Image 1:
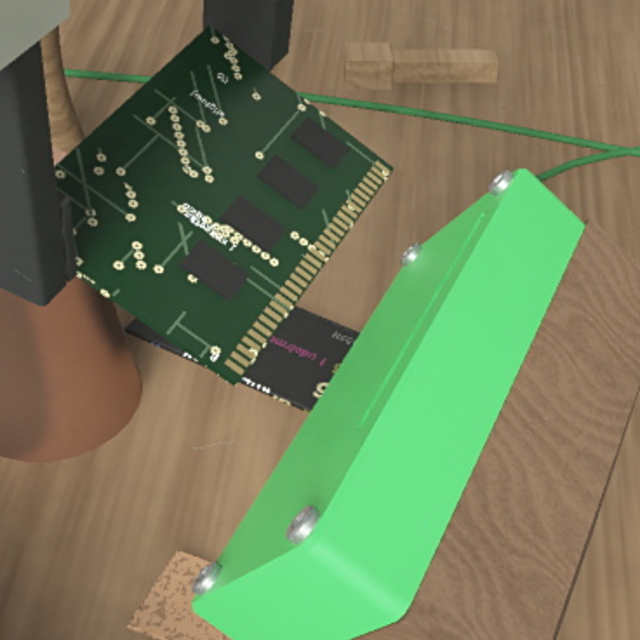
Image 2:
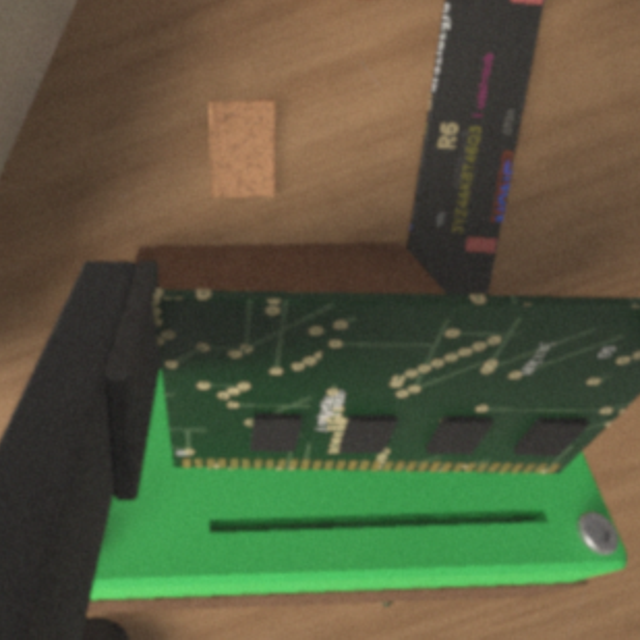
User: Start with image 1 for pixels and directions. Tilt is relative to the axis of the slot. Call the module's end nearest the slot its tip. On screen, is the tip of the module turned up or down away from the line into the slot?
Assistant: up

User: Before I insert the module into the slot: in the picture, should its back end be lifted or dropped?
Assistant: Lifted

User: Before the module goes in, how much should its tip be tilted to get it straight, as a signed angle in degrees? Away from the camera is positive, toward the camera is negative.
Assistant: +5°

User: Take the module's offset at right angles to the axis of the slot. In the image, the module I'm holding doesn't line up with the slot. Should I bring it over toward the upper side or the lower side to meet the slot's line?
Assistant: upper
